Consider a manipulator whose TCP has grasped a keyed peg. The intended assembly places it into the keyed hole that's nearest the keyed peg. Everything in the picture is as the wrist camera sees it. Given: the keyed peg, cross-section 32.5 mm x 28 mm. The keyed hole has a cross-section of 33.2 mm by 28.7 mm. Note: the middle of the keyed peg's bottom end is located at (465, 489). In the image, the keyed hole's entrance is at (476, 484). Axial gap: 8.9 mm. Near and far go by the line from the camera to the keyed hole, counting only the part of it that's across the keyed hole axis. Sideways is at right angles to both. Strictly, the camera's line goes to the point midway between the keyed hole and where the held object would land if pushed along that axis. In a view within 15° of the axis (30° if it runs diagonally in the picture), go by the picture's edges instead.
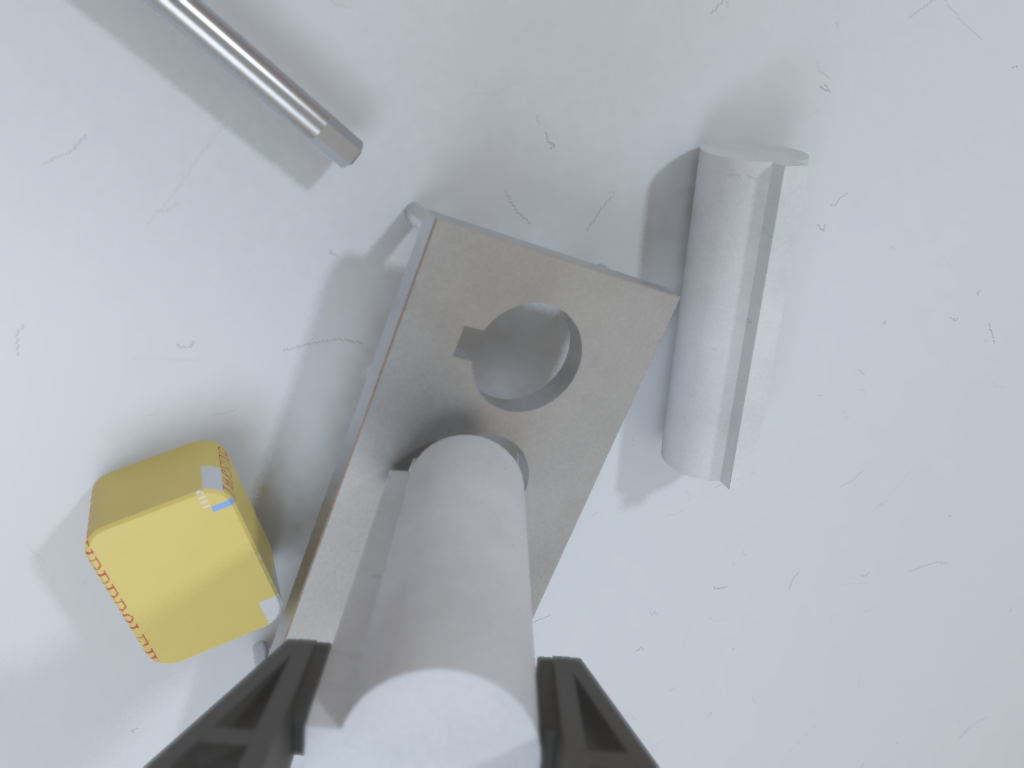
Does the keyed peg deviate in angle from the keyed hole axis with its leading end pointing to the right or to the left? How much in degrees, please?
13° right

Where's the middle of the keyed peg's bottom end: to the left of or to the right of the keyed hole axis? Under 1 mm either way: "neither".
Left

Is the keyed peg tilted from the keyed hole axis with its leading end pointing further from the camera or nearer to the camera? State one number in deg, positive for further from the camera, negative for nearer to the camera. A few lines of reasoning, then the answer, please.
Leading end at (465, 489)
50 mm back along its center line: (455, 596)
If it were straight, that would be at (543, 624)
The difference has a component of 56.7 px nearer to the camera
At about 3.86 px/mm, that's 56.7 / 3.86 = 14.7 mm
Its rear end leans asin(14.7 / 50) = 17° that way, so its leading end points further from the camera
Answer: 17

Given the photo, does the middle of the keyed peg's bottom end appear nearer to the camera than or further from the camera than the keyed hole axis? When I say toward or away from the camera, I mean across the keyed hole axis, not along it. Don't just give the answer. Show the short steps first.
Leading end at (465, 489), keyed hole at (476, 484)
Gap along the axis ≈ 8.9 mm
Pushed straight in, it lands at (455, 471)
Its miss has a component of 21.9 px nearer to the camera
Scale that way ≈ 3.22 px/mm
Offset = 21.9 / 3.22 = 6.8 mm
Answer: Nearer

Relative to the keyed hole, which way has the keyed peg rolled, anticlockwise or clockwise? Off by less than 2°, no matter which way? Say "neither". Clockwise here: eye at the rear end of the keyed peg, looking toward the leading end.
Anticlockwise

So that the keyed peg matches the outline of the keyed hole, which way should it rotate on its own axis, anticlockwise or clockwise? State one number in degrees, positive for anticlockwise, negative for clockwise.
-16

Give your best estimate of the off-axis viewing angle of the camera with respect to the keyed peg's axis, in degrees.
23
